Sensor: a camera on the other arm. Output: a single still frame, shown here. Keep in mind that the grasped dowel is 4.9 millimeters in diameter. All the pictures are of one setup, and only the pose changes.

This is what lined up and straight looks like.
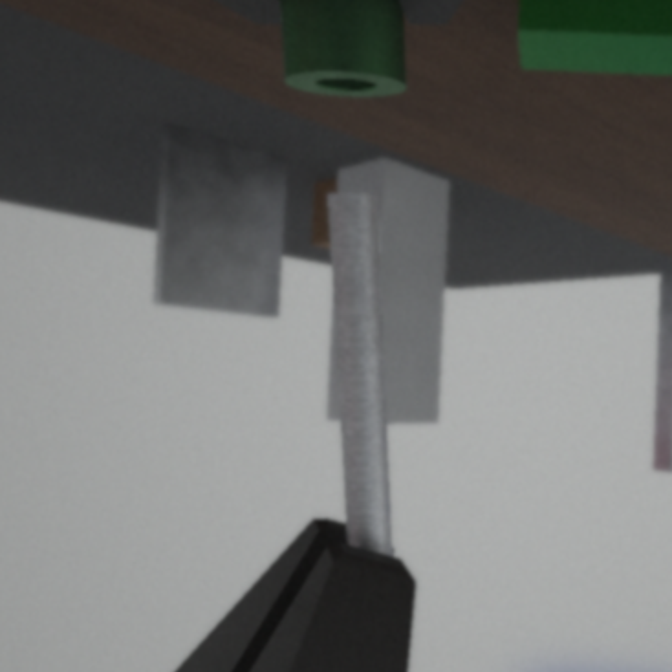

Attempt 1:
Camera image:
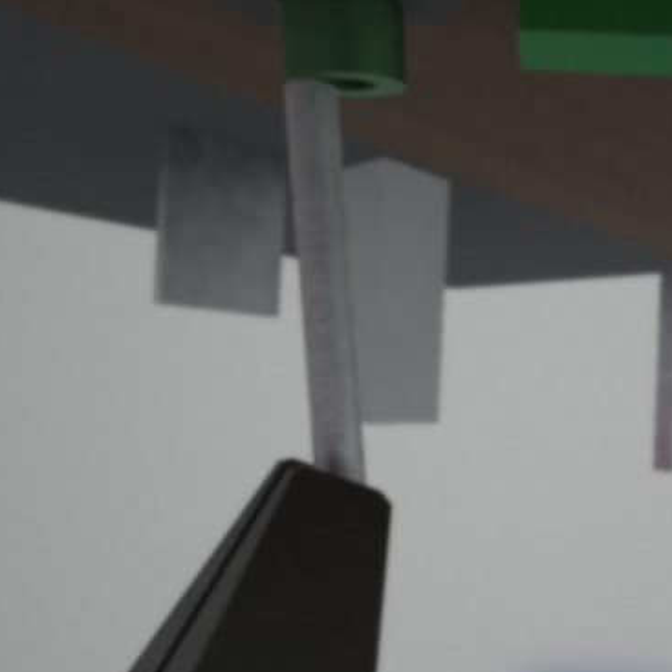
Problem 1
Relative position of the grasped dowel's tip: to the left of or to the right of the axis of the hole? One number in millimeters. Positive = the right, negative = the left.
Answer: -3.5
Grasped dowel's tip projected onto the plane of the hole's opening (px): [310, 83]

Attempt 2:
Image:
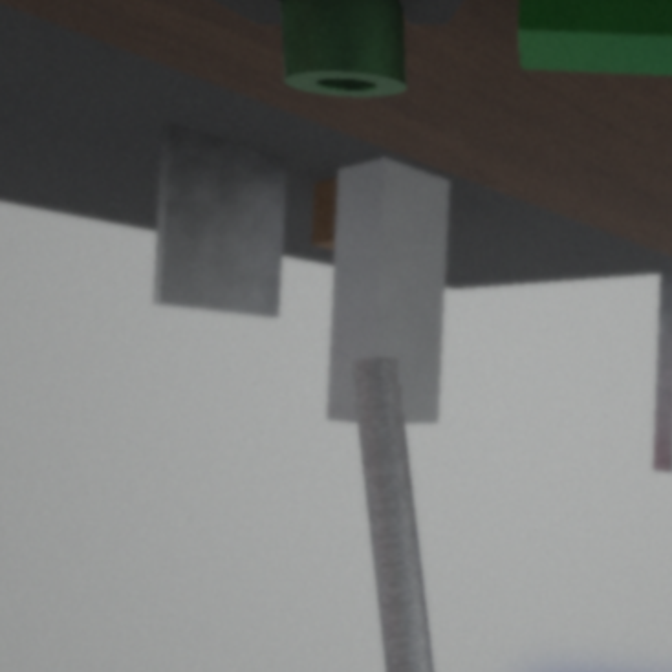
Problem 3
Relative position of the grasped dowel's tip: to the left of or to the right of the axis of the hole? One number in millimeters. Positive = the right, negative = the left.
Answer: 1.4
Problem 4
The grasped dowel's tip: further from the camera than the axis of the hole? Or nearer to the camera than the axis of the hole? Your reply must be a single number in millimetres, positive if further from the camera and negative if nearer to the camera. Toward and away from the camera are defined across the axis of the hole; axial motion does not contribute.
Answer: -0.6
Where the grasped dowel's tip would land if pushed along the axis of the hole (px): [361, 84]

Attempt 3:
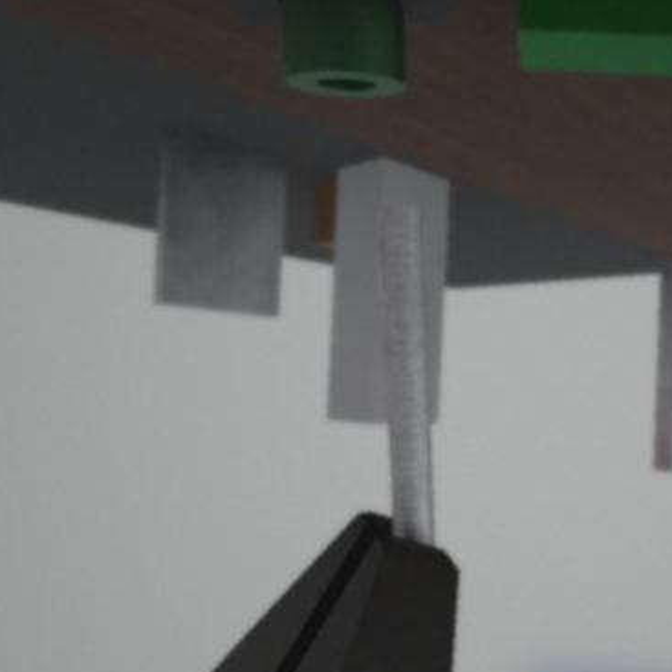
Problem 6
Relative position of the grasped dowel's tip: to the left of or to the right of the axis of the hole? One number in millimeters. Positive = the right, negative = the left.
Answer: 5.0
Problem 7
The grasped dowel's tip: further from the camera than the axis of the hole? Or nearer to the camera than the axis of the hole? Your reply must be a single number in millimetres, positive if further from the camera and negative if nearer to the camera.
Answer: 3.9
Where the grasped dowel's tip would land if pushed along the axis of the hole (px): [396, 95]
